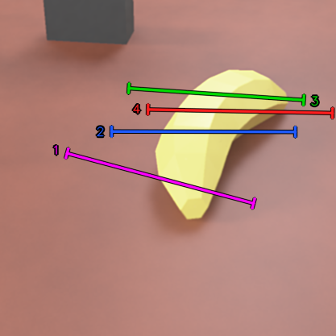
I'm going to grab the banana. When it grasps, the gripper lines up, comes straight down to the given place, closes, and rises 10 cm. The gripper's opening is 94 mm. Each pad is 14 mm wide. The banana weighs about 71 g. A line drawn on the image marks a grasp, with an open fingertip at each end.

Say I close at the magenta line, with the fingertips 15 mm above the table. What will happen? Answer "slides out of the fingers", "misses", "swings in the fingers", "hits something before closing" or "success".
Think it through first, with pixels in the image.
Open fingertips: (67, 153) and (253, 203)
Way in: clear.
The fingers overlap it by 8 mm from their tips.
They meet a corner or a slope.
That's too steep for friction to hold.
Answer: slides out of the fingers
